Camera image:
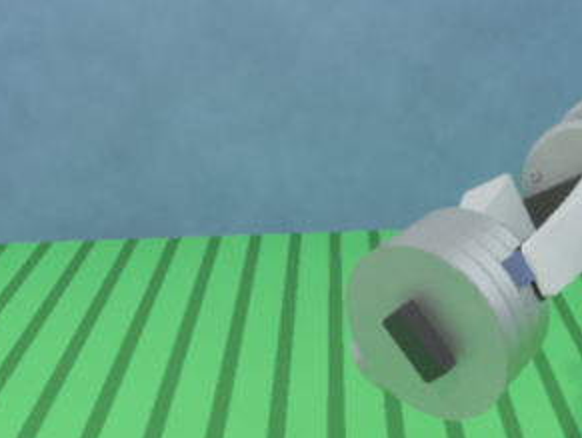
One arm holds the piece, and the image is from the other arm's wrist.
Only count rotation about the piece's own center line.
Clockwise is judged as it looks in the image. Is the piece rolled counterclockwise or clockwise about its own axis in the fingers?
Counterclockwise
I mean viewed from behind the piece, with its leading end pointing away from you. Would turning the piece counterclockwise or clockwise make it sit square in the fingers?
Counterclockwise
